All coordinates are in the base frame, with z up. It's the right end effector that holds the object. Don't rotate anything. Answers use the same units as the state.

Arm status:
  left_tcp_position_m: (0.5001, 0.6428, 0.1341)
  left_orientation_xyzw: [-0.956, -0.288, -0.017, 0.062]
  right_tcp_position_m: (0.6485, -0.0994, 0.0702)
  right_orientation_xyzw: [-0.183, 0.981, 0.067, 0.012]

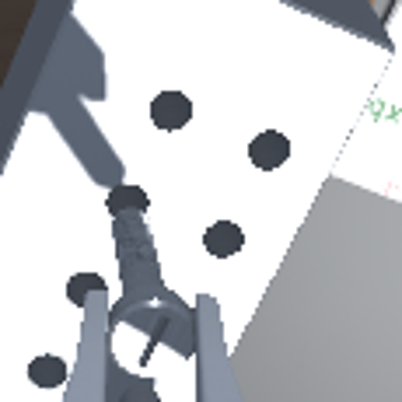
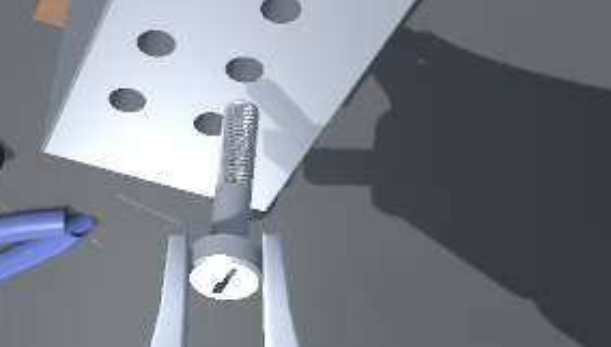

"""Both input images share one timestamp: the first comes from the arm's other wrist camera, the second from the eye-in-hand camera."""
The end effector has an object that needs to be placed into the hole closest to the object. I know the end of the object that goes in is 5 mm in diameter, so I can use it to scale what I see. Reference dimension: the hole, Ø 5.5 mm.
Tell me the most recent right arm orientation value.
[-0.183, 0.981, 0.067, 0.012]

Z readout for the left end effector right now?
0.1341 m

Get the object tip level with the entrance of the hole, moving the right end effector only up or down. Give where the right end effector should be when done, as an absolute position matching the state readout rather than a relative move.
(0.6485, -0.0994, 0.0630)

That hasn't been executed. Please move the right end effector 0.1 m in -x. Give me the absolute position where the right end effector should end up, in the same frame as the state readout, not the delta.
(0.5485, -0.0994, 0.0702)
